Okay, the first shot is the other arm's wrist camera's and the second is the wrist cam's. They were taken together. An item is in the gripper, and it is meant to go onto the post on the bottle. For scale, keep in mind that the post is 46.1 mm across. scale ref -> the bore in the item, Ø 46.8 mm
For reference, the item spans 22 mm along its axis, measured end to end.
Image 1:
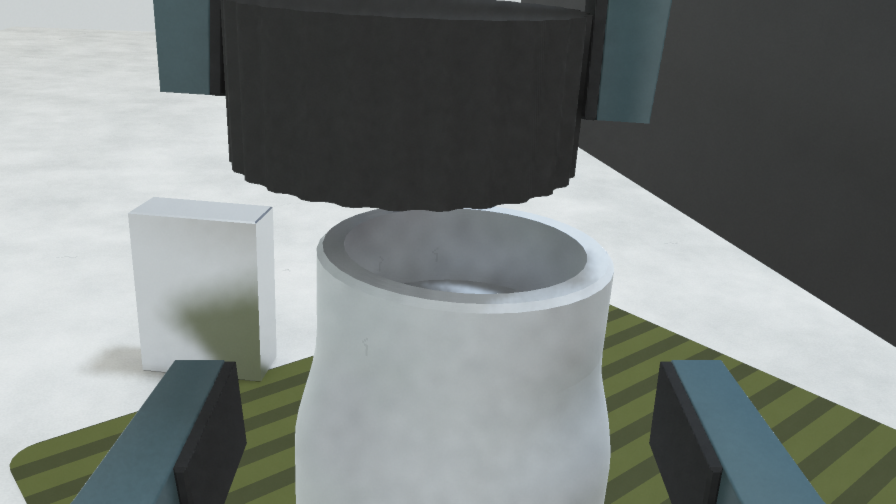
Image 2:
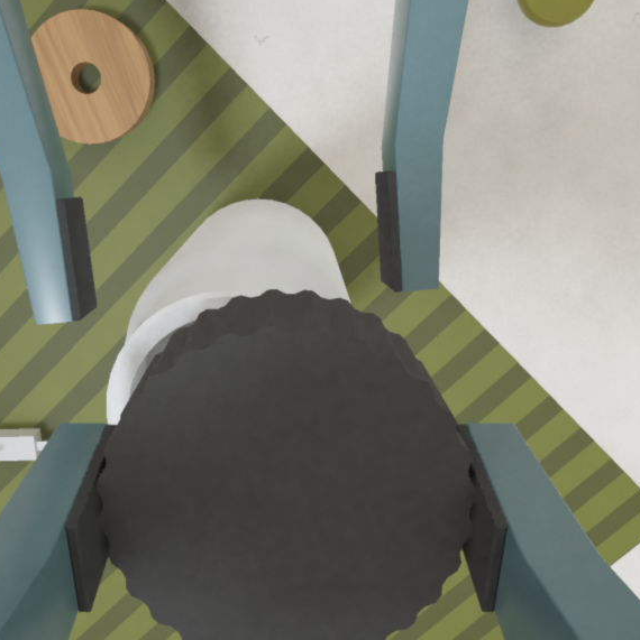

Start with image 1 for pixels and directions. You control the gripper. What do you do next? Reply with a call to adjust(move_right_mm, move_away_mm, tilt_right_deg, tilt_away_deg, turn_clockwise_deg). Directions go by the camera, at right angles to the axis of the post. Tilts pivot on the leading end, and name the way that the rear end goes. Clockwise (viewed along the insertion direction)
adjust(10.0, 0.5, 0, 1, 0)

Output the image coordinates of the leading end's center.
(404, 158)

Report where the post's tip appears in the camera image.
(465, 244)

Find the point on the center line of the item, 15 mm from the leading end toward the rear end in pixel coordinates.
(407, 55)

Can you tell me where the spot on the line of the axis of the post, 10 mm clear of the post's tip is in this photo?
(469, 183)

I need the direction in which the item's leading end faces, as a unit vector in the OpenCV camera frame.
[-0.05, 0.93, 0.36]

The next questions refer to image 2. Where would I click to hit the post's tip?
(232, 415)

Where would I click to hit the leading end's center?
(286, 440)

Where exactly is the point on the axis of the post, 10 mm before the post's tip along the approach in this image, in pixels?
(227, 438)

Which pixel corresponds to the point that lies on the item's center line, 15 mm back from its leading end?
(286, 483)

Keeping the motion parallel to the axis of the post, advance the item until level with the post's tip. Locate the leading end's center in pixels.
(286, 408)

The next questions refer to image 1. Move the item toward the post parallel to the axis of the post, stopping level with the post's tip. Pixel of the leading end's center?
(401, 242)

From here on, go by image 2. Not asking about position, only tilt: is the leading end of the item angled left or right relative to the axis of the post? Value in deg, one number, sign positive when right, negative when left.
0

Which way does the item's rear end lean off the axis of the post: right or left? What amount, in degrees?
0 deg

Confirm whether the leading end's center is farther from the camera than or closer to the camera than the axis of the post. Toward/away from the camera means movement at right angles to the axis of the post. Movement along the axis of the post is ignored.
Closer

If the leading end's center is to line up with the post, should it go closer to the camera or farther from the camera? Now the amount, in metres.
0.0023 m farther
